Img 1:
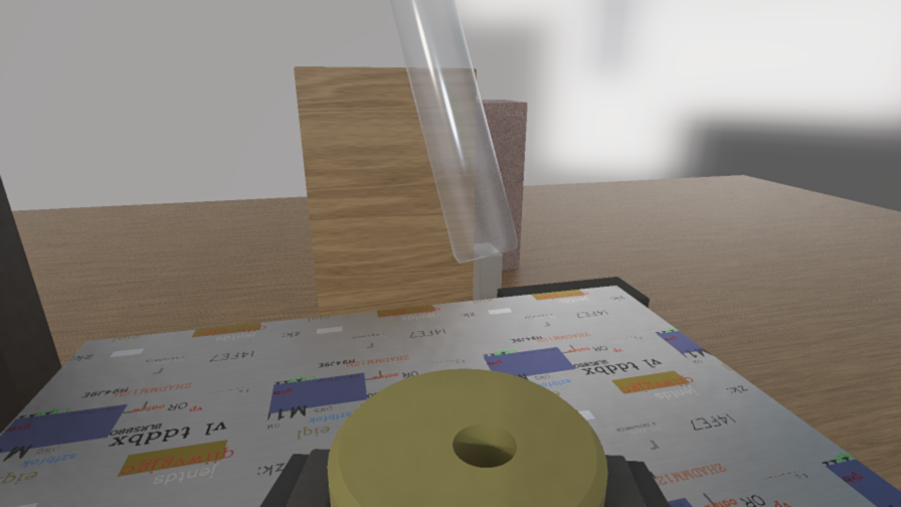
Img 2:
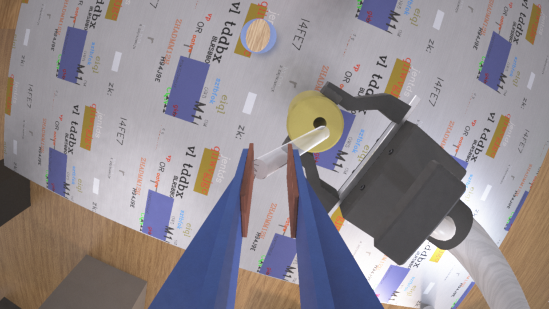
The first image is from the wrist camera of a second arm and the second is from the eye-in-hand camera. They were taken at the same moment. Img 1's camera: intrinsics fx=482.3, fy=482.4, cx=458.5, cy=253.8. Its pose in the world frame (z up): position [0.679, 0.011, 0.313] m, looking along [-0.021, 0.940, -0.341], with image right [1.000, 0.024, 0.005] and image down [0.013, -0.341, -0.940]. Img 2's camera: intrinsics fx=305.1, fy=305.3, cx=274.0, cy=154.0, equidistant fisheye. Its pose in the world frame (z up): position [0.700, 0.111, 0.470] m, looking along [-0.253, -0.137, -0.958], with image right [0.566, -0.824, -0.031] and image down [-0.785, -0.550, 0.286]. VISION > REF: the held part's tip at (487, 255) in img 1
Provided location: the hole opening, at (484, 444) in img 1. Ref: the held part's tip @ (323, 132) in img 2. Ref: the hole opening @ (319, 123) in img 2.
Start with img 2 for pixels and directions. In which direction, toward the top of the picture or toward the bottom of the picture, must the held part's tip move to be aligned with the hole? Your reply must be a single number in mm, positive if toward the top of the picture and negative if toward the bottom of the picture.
0

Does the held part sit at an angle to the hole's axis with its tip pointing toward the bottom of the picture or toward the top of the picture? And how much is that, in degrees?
Up, 1 degree

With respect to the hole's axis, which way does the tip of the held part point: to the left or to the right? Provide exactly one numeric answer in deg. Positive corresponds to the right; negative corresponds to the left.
25
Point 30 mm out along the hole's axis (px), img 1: (489, 246)
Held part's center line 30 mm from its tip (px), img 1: (429, 31)
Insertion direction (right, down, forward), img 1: [0.00, 0.95, 0.31]
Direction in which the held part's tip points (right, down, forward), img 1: [0.25, 0.97, -0.05]
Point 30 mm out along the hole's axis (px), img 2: (323, 132)
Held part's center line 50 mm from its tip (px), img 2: (287, 153)
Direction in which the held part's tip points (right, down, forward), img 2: [0.48, -0.26, 0.84]
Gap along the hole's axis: 29 mm
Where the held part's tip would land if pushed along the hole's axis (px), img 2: (319, 124)
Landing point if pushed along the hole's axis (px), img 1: (483, 445)

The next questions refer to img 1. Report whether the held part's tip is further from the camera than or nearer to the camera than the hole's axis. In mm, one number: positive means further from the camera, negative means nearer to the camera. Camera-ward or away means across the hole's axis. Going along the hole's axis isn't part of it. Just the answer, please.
0
